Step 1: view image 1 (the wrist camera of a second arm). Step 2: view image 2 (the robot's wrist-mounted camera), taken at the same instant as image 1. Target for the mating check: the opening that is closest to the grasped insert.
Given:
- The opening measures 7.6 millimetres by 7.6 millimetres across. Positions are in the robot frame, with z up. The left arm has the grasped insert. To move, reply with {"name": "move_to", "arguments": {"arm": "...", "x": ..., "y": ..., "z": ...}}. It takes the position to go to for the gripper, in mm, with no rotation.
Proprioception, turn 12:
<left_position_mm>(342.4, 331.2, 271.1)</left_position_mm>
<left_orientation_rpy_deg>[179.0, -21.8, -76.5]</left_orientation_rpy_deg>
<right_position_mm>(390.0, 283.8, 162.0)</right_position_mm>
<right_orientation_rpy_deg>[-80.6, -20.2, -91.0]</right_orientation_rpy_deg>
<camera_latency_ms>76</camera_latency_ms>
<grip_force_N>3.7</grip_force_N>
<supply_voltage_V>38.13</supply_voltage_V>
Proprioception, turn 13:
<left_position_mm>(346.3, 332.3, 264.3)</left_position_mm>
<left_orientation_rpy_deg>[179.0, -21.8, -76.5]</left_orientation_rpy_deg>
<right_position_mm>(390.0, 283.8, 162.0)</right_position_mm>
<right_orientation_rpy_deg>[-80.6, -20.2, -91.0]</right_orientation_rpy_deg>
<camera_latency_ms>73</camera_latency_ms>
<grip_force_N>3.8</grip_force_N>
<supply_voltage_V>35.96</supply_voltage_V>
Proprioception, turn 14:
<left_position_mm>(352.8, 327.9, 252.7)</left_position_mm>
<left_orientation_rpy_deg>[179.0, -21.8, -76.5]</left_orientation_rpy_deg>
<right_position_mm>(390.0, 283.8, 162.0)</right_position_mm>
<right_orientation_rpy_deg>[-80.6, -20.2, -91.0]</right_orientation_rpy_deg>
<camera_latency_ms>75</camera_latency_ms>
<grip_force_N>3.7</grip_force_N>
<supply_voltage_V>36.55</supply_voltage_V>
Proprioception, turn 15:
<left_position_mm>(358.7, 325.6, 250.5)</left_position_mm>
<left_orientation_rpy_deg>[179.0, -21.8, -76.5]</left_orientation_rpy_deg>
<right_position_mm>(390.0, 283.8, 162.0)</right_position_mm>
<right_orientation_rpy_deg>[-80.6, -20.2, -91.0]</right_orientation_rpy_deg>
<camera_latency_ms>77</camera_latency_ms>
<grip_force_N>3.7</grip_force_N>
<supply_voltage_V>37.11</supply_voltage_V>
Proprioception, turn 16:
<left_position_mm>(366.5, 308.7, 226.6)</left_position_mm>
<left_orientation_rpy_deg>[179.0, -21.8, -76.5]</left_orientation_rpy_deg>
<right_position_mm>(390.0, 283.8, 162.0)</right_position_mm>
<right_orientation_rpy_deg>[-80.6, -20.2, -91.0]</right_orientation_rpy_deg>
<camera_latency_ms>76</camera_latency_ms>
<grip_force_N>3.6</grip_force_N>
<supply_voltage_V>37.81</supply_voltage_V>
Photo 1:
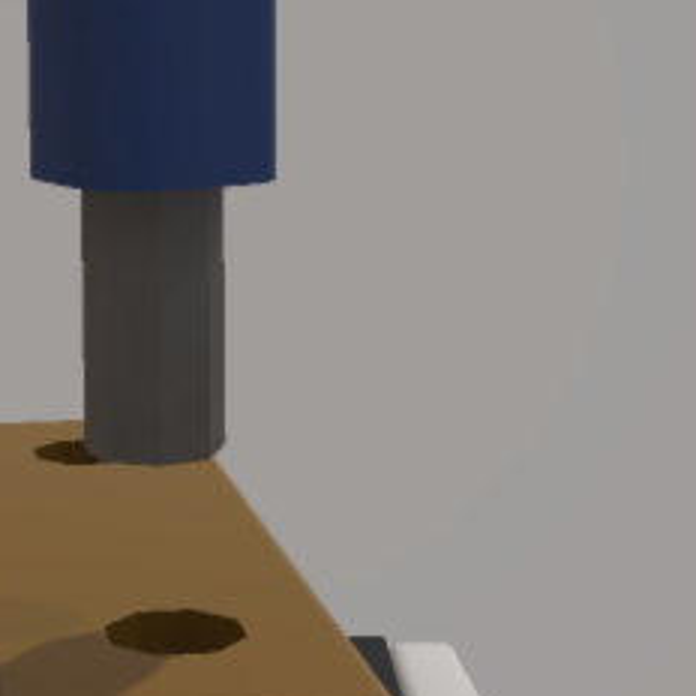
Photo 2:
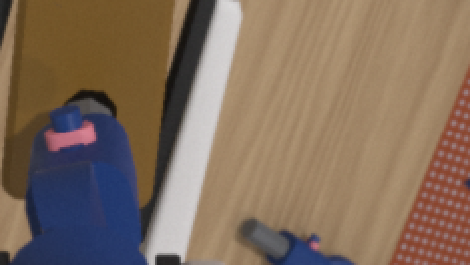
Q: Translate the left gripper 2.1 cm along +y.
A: {"name": "move_to", "arguments": {"arm": "left", "x": 366.5, "y": 329.7, "z": 226.6}}
